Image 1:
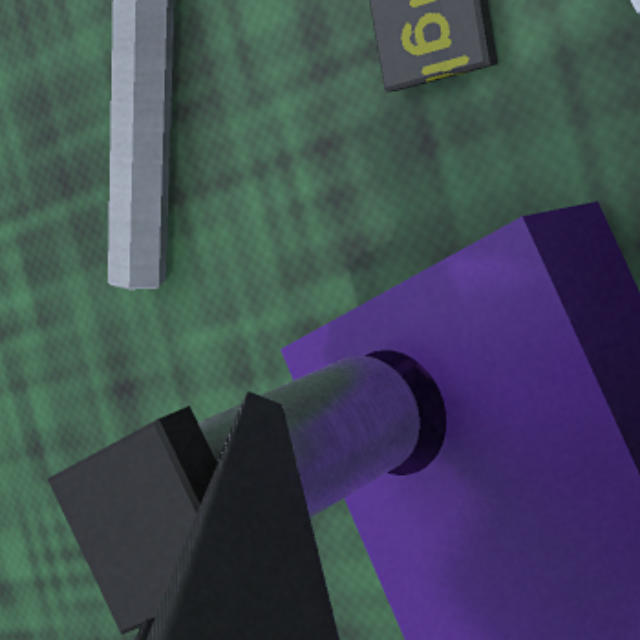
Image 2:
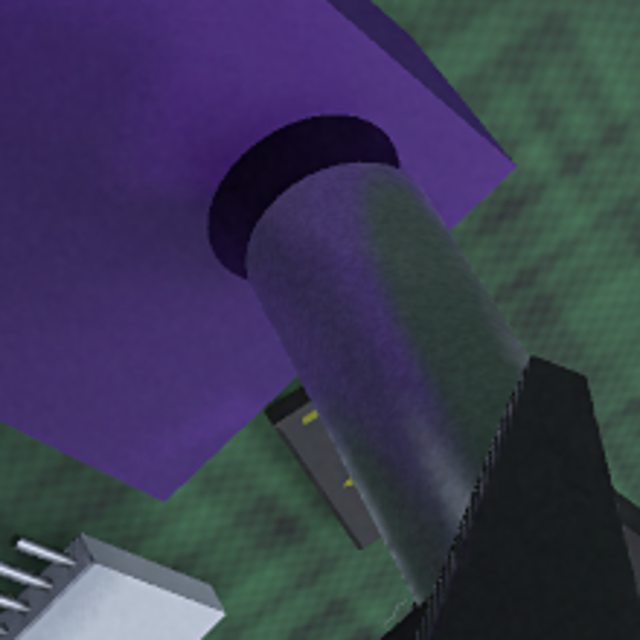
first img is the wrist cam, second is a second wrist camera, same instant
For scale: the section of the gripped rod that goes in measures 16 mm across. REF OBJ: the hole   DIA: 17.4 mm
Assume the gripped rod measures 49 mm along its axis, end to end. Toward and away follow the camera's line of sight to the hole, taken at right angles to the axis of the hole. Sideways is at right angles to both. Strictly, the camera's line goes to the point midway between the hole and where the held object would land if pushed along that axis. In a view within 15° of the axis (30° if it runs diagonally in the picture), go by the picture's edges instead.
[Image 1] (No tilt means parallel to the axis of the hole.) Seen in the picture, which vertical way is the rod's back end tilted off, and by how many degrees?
Down, 4°
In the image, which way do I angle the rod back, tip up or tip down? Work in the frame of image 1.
Tip down
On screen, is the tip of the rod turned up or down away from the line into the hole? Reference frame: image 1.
up
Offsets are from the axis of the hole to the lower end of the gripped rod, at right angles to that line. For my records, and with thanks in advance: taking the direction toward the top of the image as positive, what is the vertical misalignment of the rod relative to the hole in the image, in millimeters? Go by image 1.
+1.2 mm
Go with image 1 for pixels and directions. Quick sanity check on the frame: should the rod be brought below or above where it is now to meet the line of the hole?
Below
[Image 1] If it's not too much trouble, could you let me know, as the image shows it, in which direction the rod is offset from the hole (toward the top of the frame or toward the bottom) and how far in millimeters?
Toward the top of the frame, 1.2 mm
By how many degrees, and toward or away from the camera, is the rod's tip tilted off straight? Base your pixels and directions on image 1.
3 degrees, away from the camera.
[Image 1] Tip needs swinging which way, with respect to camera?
Toward the camera.
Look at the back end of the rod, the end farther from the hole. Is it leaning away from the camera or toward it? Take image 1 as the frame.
Toward it
